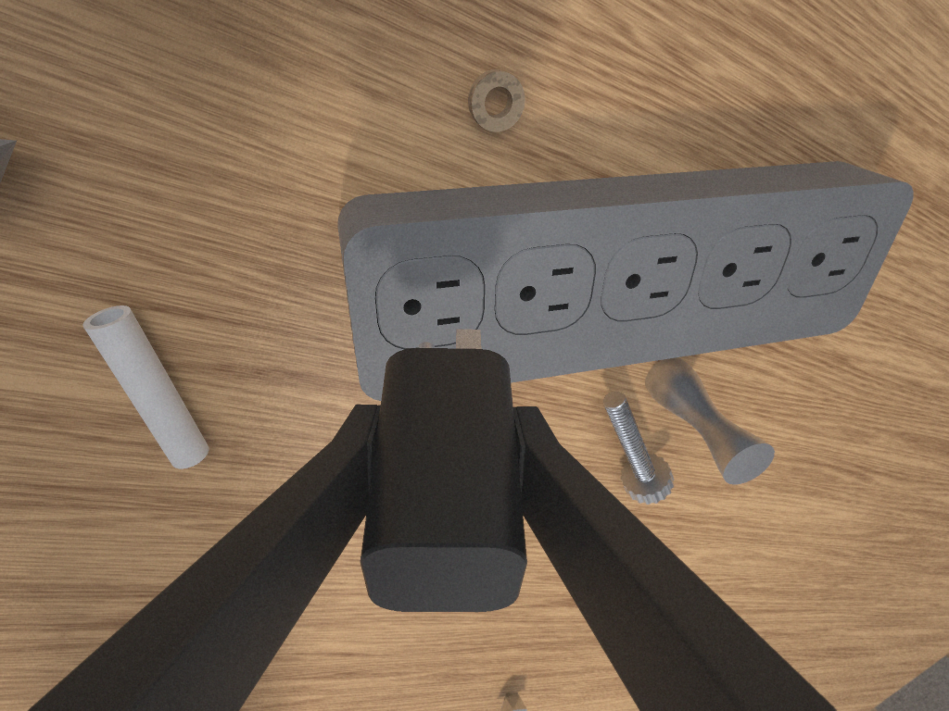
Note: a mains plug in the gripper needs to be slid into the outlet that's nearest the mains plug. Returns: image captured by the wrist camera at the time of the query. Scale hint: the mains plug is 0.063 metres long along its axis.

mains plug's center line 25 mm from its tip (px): (446, 421)
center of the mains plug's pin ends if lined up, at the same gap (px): (448, 344)
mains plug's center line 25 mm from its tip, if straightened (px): (472, 405)
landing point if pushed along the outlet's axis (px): (431, 307)
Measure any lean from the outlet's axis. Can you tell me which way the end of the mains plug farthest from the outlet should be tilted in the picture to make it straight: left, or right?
Right
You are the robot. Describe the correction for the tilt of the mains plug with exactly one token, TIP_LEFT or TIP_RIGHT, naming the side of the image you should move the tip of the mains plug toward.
TIP_LEFT
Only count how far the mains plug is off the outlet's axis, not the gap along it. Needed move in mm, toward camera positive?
0.9 mm
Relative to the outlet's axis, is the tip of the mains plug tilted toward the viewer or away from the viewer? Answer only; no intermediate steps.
toward
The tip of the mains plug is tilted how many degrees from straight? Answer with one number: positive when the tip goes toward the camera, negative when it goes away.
+6°
